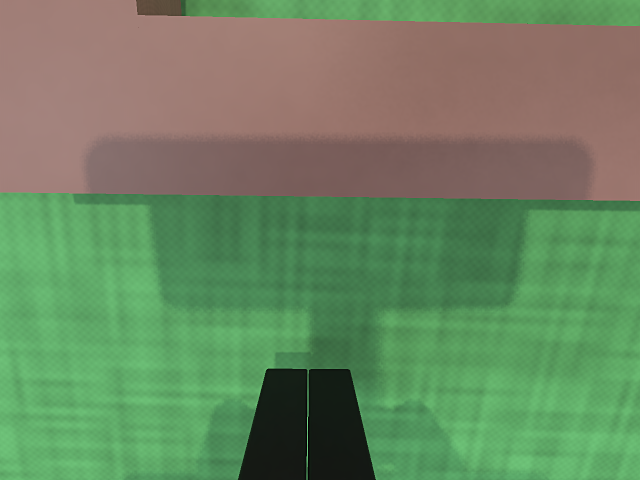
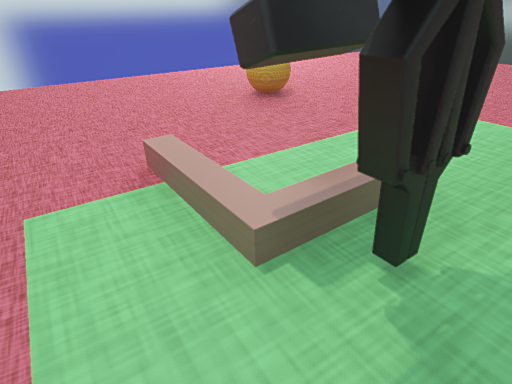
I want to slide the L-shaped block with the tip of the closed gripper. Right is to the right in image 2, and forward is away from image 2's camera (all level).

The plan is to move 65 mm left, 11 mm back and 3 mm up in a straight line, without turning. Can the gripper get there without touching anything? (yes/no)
yes
